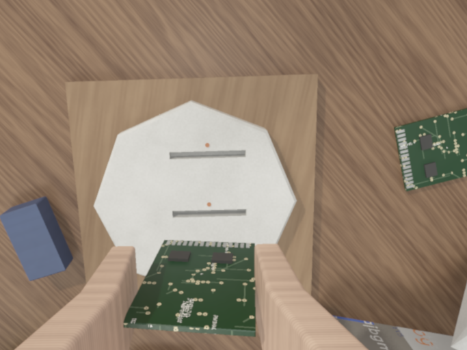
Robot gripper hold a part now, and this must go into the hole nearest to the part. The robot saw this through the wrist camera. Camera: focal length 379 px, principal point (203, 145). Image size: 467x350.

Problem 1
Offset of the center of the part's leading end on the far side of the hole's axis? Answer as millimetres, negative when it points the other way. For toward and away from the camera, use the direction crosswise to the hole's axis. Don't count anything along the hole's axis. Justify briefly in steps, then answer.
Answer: Leading end at (209, 243), hole at (209, 213)
Gap along the axis ≈ 39.2 mm
Pushed straight in, it lands at (208, 204)
Its miss has a component of 9.4 px nearer to the camera
Scale that way ≈ 2.06 px/mm
Offset = 9.4 / 2.06 = 4.6 mm
So: -4.6
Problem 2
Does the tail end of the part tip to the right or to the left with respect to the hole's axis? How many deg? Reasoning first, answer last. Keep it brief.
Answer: Leading end at (209, 243)
30 mm back along its center line: (196, 291)
If it were straight, that would be at (209, 292)
The difference has a component of 13.0 px to the left
At about 3.59 px/mm, that's 13.0 / 3.59 = 3.6 mm
Its tail end leans asin(3.6 / 30) = 7° that way, so its leading end points to the right
So: 7° left
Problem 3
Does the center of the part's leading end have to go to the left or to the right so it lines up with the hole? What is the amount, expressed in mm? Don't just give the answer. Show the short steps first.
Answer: Leading end at (209, 243), hole at (209, 213)
Gap along the axis ≈ 39.2 mm
Pushed straight in, it lands at (208, 204)
Its miss has a component of 0.7 px to the left
Scale that way ≈ 2.18 px/mm
Offset = 0.7 / 2.18 = 0.3 mm
So: 0.3 mm right
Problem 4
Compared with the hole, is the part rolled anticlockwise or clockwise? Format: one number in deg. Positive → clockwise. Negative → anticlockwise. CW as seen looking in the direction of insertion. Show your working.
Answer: Across its leading end, its midline runs from (164, 241) to (255, 245)
Matched to the hole, that would run from (164, 241) to (255, 244)
So it's rolled about 1° clockwise
So: 1
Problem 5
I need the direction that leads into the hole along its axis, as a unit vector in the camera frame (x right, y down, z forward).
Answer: [0.01, -0.21, 0.98]
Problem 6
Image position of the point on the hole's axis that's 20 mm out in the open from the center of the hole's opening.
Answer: (209, 232)
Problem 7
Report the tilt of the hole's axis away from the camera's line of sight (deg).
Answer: 22
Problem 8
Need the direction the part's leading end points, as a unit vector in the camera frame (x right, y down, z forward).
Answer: [0.13, -0.20, 0.97]
